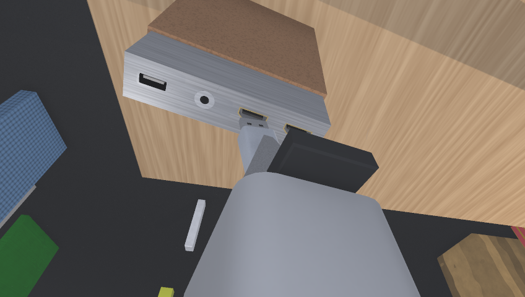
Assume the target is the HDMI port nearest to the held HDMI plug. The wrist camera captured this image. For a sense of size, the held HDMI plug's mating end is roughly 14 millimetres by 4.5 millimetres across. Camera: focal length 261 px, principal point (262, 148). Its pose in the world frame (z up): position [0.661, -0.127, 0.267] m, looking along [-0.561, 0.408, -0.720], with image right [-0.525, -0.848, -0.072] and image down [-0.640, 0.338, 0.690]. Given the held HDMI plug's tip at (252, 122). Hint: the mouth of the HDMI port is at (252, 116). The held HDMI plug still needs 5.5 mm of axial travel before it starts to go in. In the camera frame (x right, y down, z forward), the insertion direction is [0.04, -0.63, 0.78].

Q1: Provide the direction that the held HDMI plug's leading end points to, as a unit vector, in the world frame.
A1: [0.20, 0.22, -0.95]
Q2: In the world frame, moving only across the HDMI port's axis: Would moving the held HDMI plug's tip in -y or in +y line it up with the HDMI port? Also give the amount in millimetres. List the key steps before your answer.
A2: Move right ≈ -0.2 mm, along [-0.63, -0.77, -0.02]
Move away from the camera ≈ 0.0 mm, along [-0.77, 0.63, 0.08]
y: -0.2 × -0.77 + 0.0 × 0.63 = 0.2 mm
=> +y, 0.2 mm
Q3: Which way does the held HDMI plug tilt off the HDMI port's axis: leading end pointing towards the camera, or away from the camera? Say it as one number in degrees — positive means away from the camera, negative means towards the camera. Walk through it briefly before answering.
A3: Leading end at (252, 122)
10 mm back along its center line: (256, 136)
If it were straight, that would be at (250, 134)
The difference has a component of 1.7 px away from the camera
At about 1.71 px/mm, that's 1.7 / 1.71 = 1.0 mm
Its tail end leans asin(1.0 / 10) = 6° that way, so its leading end points towards the camera
=> -6
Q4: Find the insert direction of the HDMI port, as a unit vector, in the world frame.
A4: [-0.05, 0.07, -1.00]
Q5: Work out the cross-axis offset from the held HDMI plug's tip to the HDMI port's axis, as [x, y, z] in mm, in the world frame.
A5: [0.1, 0.1, 0.0]
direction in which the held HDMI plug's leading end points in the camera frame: [-0.22, -0.71, 0.66]
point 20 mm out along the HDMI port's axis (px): (249, 140)
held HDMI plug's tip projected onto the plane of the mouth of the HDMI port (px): (252, 116)
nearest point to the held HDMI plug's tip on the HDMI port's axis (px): (251, 122)
